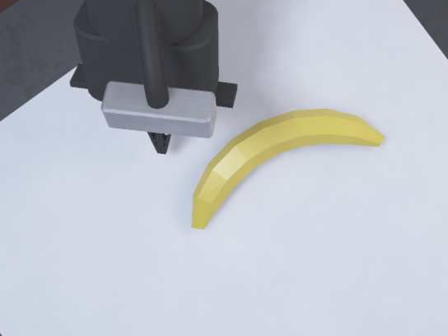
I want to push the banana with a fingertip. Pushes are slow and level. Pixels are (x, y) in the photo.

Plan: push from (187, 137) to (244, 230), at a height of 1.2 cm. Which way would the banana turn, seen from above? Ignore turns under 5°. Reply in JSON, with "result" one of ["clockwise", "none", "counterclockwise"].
{"result": "counterclockwise"}
